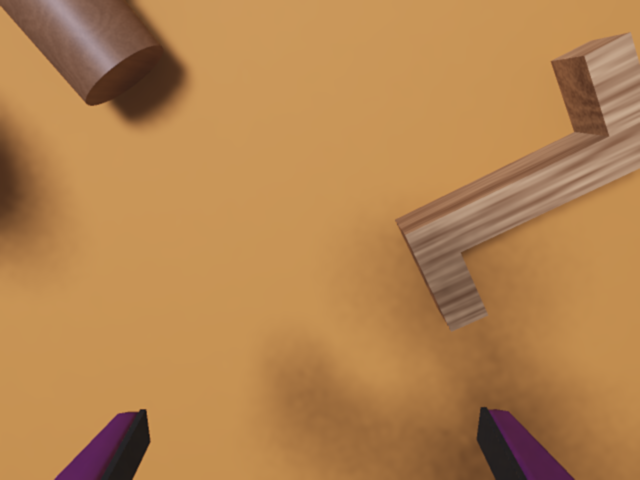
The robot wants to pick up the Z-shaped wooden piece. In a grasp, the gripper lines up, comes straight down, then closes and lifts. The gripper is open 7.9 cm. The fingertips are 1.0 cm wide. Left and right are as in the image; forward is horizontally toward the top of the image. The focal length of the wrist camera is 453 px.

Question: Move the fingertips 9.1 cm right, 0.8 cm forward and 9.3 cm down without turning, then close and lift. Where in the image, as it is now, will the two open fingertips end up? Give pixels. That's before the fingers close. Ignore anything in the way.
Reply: (432, 260) and (612, 260)

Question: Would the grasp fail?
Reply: Yes

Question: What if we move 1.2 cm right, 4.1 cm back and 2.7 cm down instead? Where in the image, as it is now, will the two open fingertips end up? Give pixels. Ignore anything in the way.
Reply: (228, 473) and (471, 471)

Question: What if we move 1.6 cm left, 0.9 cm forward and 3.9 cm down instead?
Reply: (137, 315) and (387, 314)

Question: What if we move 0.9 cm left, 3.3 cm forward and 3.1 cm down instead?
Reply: (140, 251) and (419, 250)

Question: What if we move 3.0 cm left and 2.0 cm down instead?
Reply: (66, 375) and (347, 374)

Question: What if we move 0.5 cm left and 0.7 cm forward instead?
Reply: (123, 399) and (458, 397)

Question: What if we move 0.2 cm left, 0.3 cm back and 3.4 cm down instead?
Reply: (182, 358) and (434, 357)

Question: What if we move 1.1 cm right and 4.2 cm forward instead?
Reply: (178, 260) and (548, 260)
